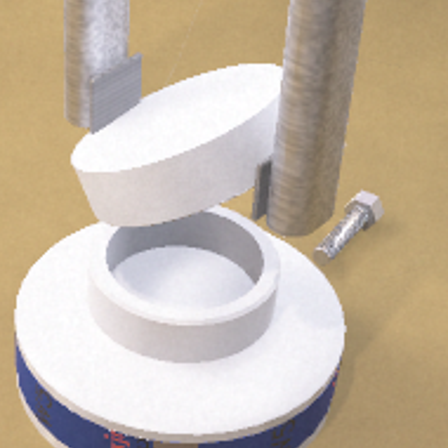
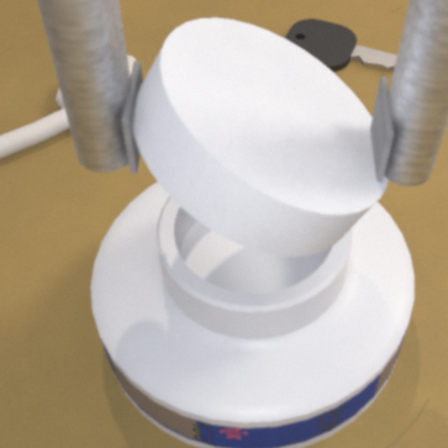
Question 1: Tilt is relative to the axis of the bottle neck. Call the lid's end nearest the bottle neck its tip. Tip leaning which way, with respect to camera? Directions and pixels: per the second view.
Toward the camera.
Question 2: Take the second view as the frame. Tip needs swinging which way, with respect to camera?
Away from the camera.
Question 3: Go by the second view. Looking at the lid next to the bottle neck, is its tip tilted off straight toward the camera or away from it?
Its tip is tilted off toward the camera.
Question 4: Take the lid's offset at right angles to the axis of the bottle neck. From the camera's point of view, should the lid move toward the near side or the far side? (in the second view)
Toward the far side.
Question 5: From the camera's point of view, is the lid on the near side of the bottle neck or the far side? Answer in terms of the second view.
The near side.
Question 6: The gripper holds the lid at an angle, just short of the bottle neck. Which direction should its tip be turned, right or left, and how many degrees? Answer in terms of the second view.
Right, 29 degrees
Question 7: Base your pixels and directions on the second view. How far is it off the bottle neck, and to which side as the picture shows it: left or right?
0.8 mm to the left
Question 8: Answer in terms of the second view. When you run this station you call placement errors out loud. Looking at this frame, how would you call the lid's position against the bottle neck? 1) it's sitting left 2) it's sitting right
1
